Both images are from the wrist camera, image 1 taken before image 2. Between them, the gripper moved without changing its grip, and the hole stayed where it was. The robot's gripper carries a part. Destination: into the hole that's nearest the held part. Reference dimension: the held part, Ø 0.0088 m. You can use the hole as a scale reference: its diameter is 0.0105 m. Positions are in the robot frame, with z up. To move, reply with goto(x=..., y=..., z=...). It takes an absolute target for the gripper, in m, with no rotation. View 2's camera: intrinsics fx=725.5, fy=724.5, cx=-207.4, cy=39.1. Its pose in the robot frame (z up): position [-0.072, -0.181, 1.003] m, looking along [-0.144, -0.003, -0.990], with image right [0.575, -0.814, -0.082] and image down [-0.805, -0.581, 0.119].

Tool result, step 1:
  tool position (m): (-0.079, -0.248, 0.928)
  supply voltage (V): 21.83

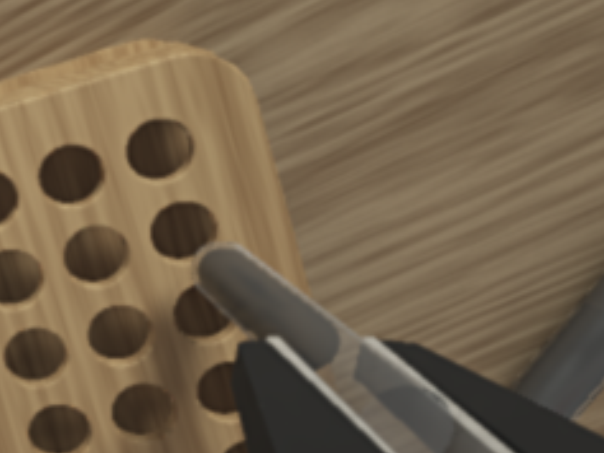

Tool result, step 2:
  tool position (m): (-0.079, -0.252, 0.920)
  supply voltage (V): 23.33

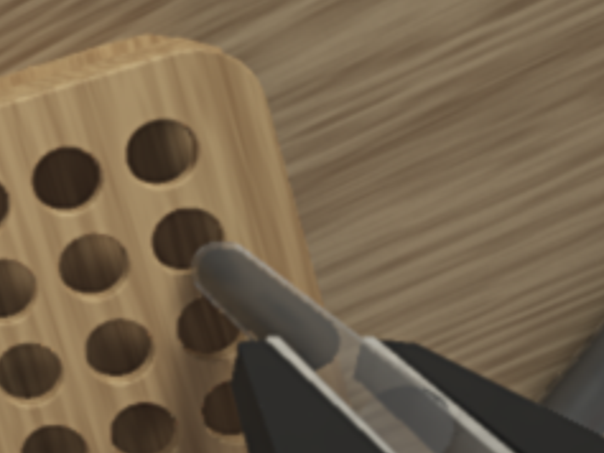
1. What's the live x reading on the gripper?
-0.079 m
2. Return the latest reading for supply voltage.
23.33 V
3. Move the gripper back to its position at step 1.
goto(x=-0.079, y=-0.248, z=0.928)
